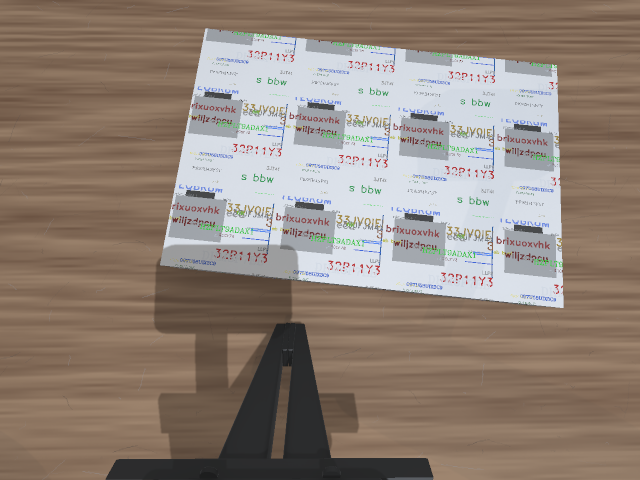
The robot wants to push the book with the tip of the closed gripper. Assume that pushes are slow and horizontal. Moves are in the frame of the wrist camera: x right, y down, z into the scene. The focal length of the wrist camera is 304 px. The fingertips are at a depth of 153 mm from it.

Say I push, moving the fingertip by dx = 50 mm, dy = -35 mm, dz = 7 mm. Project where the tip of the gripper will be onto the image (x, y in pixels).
[386, 259]

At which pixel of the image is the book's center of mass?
[368, 166]

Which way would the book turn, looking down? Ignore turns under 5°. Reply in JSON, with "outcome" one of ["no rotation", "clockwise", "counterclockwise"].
{"outcome": "counterclockwise"}
